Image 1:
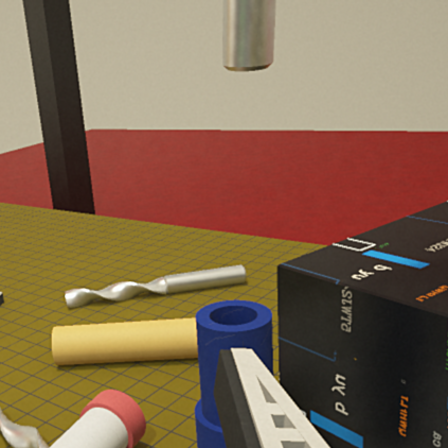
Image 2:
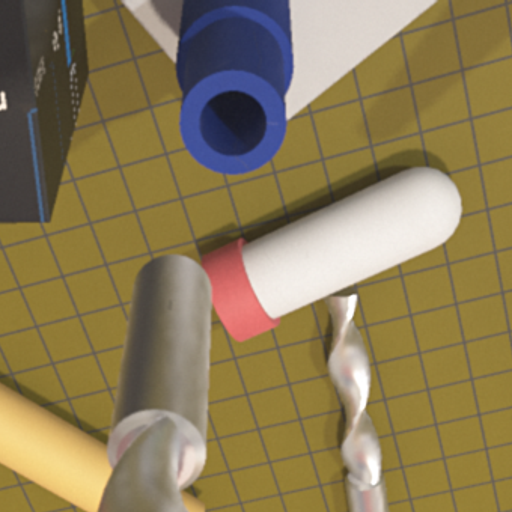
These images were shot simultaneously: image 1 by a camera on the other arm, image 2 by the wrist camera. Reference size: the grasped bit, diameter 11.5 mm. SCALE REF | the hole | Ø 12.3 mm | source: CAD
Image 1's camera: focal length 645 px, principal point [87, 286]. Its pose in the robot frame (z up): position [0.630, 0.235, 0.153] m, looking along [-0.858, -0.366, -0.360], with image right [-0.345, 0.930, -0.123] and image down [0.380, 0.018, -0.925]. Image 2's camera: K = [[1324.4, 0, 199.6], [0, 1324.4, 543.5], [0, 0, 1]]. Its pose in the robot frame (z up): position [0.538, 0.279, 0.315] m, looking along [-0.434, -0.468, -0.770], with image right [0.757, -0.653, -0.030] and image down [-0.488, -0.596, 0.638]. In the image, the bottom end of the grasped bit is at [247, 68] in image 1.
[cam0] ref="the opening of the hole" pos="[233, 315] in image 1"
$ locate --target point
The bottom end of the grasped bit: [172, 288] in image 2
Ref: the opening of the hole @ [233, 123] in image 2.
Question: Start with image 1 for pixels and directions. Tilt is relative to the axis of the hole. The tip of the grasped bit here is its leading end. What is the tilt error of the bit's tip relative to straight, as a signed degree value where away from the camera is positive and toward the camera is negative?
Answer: +5°
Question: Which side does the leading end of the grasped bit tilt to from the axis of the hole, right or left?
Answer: Left
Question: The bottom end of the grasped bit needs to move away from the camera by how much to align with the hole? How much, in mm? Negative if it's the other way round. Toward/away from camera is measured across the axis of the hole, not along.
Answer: -6
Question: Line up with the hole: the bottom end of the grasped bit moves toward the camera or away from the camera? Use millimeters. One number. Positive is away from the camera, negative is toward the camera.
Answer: -6
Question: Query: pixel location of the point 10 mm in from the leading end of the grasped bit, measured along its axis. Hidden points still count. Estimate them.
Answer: [248, 21]
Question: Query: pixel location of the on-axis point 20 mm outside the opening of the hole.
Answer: [229, 241]
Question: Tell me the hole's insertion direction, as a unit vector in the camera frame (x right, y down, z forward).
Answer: [0.12, 0.92, 0.36]
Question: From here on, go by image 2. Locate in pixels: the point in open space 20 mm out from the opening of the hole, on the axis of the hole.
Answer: [231, 170]
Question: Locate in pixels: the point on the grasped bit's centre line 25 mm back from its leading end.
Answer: [165, 364]
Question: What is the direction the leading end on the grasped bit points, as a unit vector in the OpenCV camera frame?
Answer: [0.02, -0.56, 0.83]
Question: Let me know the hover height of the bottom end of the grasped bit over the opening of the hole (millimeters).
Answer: 60 mm
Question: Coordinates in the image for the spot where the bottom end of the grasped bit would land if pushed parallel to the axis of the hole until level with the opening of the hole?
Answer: [187, 127]
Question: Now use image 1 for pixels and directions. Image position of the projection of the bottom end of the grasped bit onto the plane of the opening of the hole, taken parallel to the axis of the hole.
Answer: [255, 305]
